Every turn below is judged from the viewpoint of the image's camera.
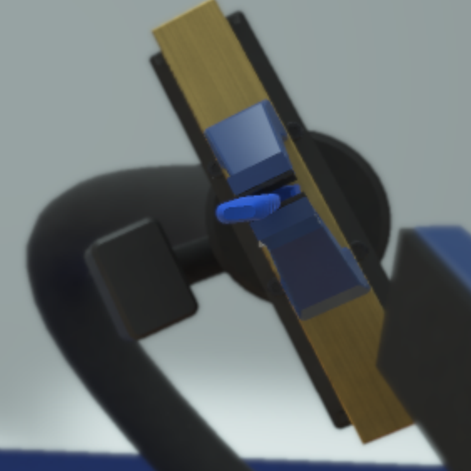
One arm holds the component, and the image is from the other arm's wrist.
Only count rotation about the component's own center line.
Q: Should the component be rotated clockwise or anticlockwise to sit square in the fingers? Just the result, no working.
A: anticlockwise
